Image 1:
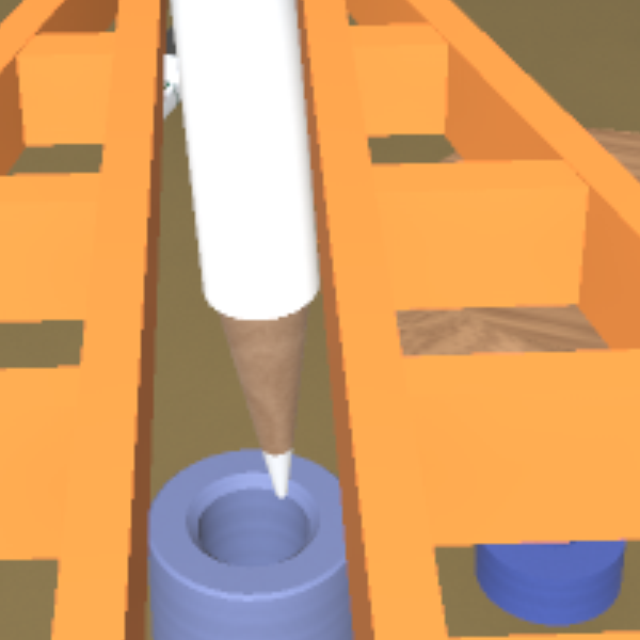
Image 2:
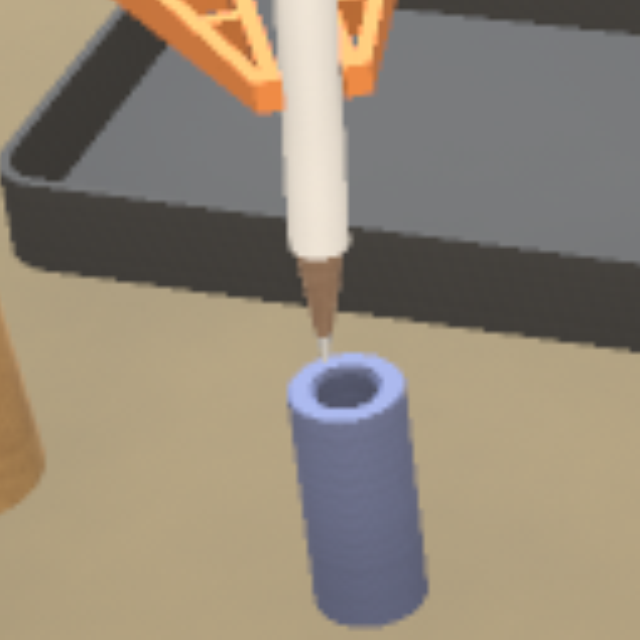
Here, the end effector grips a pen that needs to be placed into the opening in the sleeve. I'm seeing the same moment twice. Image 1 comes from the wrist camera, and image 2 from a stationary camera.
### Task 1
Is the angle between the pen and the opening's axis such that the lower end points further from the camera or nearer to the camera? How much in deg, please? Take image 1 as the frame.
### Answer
Further, 0.7°
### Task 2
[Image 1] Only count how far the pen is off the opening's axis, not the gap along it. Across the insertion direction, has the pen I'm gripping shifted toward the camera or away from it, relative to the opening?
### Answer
It has shifted toward the camera.
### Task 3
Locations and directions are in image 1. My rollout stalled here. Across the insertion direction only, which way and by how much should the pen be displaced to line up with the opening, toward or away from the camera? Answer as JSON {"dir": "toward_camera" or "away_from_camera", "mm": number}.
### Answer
{"dir": "away_from_camera", "mm": 2.0}
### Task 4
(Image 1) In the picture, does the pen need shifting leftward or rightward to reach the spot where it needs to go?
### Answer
It needs shifting leftward.
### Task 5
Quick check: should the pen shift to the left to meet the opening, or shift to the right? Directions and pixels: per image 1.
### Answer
It should shift to the left.
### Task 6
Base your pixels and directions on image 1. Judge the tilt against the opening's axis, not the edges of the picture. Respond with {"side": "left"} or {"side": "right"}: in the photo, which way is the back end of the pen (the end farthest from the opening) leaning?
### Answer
{"side": "left"}
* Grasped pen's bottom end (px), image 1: [281, 493]
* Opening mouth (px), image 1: [253, 518]
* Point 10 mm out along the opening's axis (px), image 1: [251, 438]
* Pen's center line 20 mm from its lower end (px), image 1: [265, 325]
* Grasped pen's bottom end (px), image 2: [325, 361]
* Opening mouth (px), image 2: [345, 386]
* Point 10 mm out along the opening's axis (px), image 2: [340, 340]
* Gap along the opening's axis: 4.8 mm
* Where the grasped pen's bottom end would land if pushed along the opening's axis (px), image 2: [328, 383]
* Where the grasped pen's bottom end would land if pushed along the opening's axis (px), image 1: [282, 532]
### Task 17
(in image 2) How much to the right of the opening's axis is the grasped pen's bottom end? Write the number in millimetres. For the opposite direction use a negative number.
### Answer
-3.0
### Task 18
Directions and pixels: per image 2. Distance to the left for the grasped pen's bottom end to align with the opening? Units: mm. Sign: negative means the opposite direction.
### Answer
-3.0
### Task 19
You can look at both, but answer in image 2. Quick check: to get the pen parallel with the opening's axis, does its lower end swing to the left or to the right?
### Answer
Right
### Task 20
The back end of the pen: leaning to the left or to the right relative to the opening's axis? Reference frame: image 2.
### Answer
Right
